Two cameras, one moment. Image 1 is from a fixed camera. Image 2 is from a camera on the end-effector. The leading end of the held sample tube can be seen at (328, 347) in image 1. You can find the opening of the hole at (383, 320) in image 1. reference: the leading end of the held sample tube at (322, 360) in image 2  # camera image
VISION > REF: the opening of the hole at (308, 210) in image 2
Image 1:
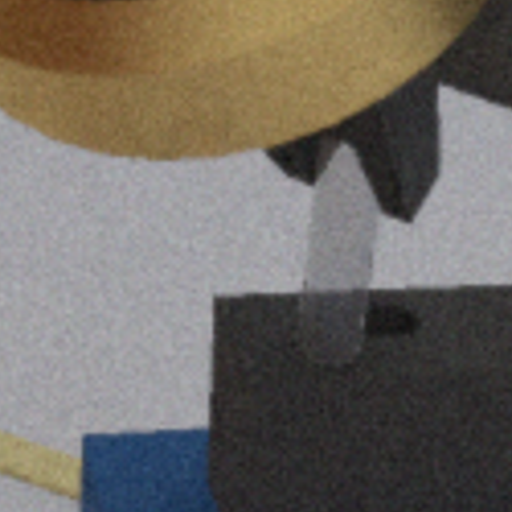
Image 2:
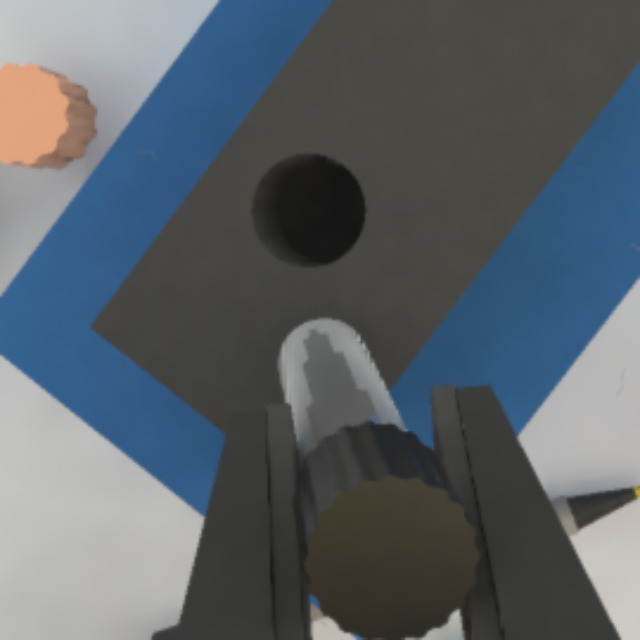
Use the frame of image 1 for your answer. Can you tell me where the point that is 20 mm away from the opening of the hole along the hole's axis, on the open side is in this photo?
(394, 192)
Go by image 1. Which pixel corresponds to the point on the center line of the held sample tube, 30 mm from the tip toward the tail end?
(350, 171)
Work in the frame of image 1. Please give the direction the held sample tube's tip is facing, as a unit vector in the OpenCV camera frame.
[-0.15, 0.75, 0.65]
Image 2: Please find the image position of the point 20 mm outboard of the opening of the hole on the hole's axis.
(285, 207)
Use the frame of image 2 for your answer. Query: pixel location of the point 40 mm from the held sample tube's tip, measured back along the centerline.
(373, 507)
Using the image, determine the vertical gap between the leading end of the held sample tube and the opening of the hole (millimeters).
1.1 mm
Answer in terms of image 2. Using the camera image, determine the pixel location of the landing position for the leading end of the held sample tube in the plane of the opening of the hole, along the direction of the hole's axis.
(323, 359)
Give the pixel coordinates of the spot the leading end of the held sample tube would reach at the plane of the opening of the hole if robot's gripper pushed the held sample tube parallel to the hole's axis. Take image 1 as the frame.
(327, 354)
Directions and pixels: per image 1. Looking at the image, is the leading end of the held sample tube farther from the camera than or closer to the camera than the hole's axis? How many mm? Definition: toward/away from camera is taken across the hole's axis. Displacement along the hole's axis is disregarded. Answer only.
Closer, 13.0 mm
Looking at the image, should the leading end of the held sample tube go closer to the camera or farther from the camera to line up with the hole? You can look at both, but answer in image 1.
Farther
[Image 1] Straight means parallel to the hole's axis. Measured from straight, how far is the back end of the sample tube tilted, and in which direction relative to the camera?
14°, toward the camera
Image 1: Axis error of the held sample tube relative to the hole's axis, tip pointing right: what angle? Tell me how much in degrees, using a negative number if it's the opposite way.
-3
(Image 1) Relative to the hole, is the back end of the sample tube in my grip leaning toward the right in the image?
Yes
